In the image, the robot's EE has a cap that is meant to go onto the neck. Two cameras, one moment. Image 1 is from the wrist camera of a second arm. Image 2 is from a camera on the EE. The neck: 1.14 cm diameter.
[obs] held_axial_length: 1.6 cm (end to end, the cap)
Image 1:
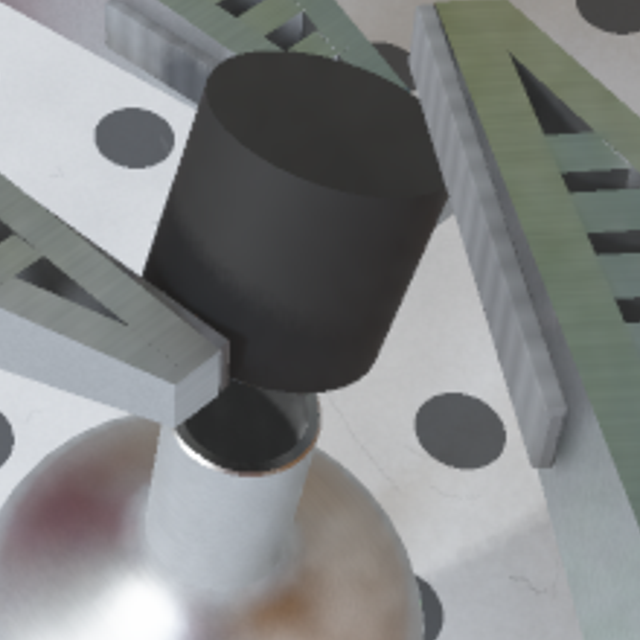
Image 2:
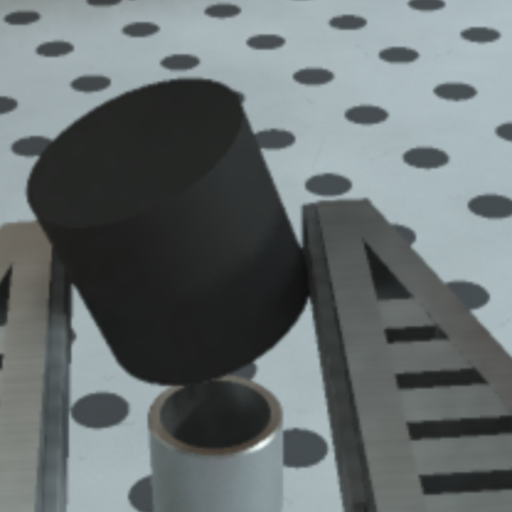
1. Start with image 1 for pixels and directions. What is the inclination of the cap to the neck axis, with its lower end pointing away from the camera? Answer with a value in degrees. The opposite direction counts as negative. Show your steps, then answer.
Lower end at (258, 314)
10 mm back along its center line: (304, 195)
If it were straight, that would be at (279, 223)
The difference has a component of 38.4 px away from the camera
At about 11.89 px/mm, that's 38.4 / 11.89 = 3.2 mm
Its top leans asin(3.2 / 10) = 19° that way, so its lower end points toward the camera
So: -19

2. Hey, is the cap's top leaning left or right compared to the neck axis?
right

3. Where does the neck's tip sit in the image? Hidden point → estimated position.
(243, 408)

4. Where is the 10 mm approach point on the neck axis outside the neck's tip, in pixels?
(262, 328)

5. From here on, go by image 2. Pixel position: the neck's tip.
(215, 413)

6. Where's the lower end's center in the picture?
(210, 311)

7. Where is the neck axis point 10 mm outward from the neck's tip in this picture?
(212, 313)

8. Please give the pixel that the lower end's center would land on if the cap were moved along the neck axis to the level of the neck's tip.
(213, 418)

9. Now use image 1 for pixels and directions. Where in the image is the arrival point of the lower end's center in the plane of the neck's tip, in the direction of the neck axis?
(238, 401)

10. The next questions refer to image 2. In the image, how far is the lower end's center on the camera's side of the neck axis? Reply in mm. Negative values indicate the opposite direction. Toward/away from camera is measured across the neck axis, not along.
0.7

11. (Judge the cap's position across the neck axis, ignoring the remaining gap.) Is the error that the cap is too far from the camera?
No
